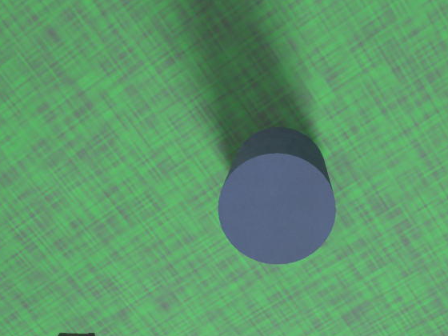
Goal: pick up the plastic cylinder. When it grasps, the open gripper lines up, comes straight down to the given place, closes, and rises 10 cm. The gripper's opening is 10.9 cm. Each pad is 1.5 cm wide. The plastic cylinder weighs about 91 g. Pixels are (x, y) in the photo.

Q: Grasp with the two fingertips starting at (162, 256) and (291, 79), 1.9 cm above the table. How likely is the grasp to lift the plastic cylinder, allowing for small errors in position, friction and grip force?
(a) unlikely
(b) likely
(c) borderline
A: a
